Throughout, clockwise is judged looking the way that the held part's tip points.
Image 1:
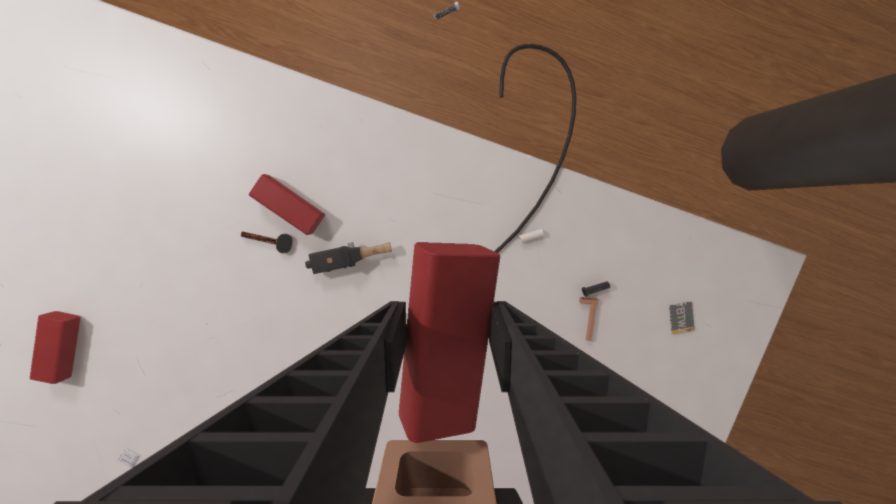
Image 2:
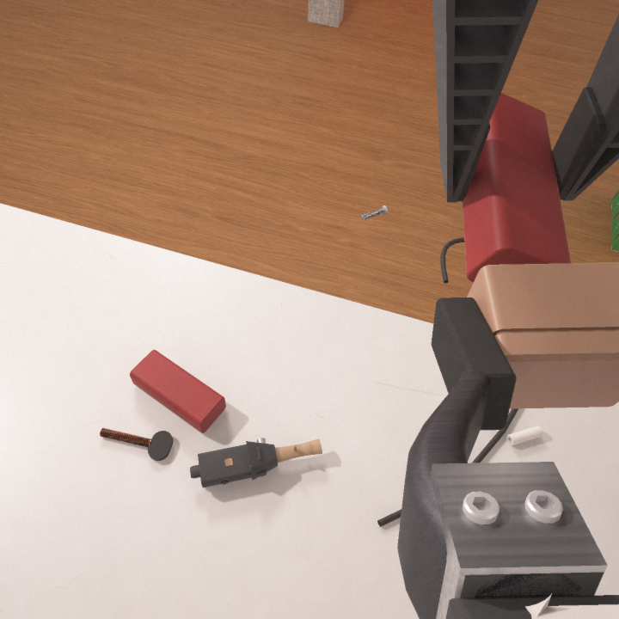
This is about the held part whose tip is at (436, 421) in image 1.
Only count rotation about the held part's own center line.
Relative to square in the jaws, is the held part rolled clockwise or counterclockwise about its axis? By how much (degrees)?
22° counterclockwise
